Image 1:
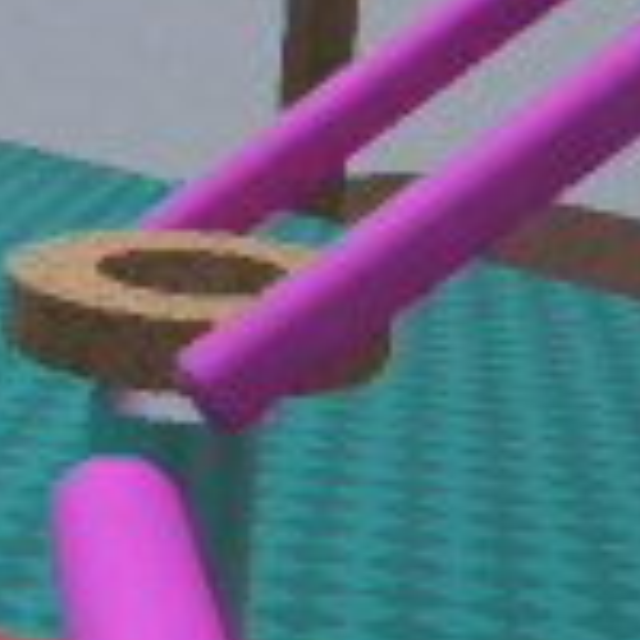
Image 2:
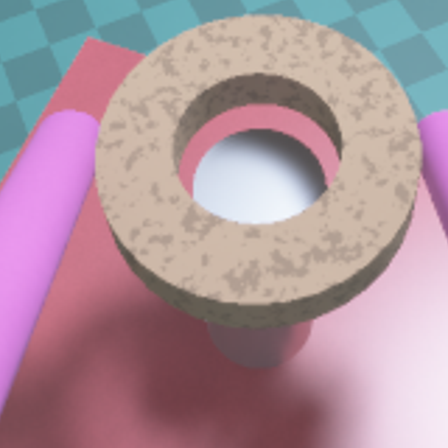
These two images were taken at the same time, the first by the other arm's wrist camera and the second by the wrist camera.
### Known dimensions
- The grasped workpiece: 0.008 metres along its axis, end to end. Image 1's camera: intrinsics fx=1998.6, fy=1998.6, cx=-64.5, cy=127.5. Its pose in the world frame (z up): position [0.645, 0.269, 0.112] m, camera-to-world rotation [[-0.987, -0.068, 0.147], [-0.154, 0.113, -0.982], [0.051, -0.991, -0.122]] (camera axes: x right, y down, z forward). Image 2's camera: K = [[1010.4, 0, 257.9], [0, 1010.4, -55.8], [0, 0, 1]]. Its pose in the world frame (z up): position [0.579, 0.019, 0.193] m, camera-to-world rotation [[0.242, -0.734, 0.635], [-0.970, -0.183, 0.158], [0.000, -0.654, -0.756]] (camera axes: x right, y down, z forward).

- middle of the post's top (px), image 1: [175, 398]
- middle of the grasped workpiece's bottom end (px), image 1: [191, 341]
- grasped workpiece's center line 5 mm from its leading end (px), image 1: [194, 300]
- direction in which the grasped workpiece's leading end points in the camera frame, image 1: [-0.04, 0.99, 0.16]
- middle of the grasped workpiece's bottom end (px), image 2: [259, 173]
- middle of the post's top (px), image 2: [260, 187]
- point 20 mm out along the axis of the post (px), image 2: [260, 118]
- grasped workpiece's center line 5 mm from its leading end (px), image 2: [258, 156]
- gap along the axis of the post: 7.0 mm
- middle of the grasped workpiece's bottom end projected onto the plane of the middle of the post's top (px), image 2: [259, 196]
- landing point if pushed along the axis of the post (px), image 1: [187, 399]
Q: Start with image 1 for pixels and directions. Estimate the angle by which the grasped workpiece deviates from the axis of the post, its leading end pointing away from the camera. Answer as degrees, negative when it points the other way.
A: 2.4
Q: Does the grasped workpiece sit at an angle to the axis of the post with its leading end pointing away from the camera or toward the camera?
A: away
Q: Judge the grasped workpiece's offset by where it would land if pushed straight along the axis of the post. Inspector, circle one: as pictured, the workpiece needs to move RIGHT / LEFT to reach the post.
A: Left
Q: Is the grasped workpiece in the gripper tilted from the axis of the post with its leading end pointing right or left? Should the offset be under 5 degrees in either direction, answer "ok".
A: ok
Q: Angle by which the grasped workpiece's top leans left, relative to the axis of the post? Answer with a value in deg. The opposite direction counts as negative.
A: 0.1
